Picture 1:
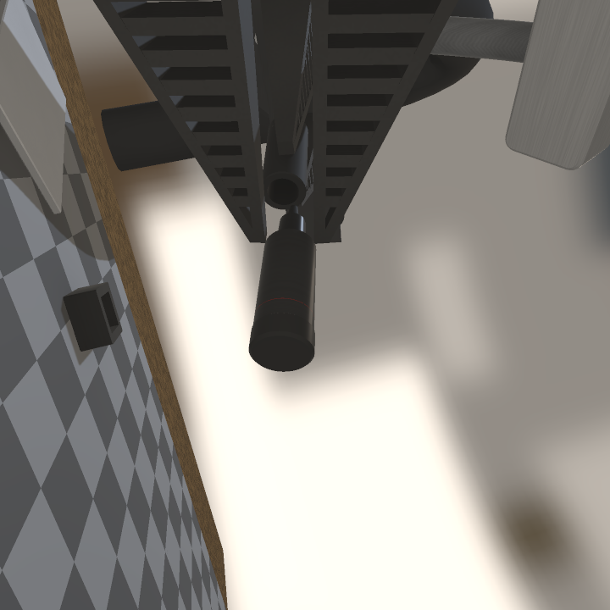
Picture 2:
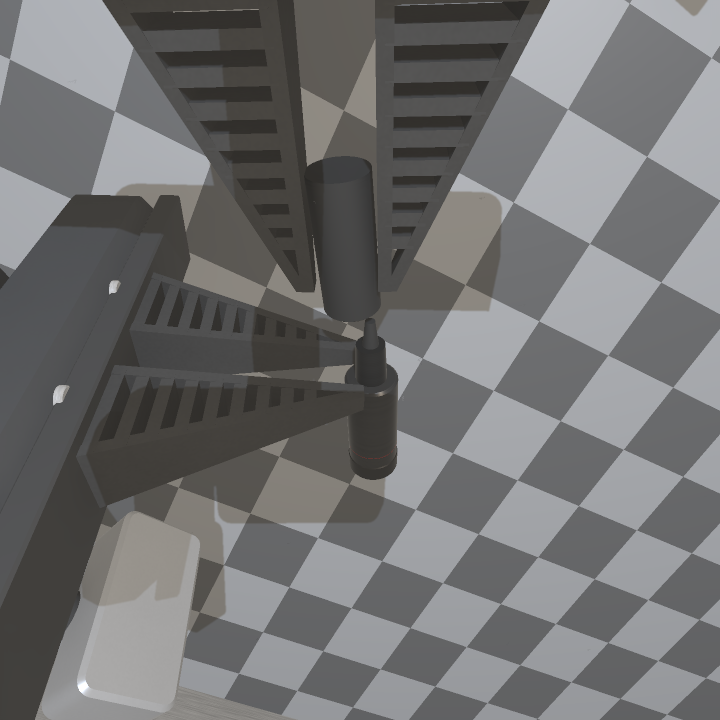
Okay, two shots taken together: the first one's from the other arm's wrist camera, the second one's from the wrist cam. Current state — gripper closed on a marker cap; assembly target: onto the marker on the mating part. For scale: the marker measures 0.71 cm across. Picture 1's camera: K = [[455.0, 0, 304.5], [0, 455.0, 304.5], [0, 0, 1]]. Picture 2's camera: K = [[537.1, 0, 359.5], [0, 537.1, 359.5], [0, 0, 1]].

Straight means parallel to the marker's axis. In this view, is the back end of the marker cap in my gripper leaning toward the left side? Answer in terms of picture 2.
Yes
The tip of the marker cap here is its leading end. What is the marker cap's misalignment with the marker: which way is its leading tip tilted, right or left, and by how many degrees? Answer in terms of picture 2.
Right, 2.9 degrees
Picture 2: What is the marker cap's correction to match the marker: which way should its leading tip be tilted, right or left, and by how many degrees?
Left, 2.9 degrees
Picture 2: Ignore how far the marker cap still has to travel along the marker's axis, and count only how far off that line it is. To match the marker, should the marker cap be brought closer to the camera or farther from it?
Closer
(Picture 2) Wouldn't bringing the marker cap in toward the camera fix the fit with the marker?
Yes
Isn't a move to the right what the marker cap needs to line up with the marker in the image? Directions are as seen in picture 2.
Yes
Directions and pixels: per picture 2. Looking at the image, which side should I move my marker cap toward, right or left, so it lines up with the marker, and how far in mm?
Right, 4 mm
